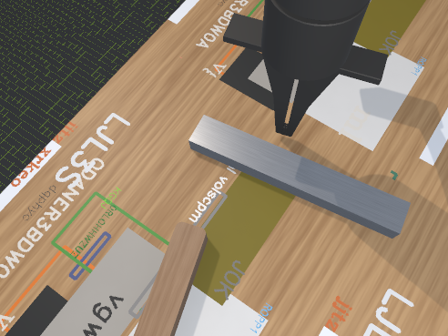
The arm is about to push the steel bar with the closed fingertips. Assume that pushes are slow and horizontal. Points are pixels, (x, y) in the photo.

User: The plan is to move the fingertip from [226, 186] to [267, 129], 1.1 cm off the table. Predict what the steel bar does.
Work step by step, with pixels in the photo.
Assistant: In the photo, it goes mostly up.
The center of mass is at [294, 174].
The push's line passes left of the center of mass.
Pushing up, left of the center of mass, turns it clockwise.
Answer: It slides, and turns clockwise by about 25° (seen from above).
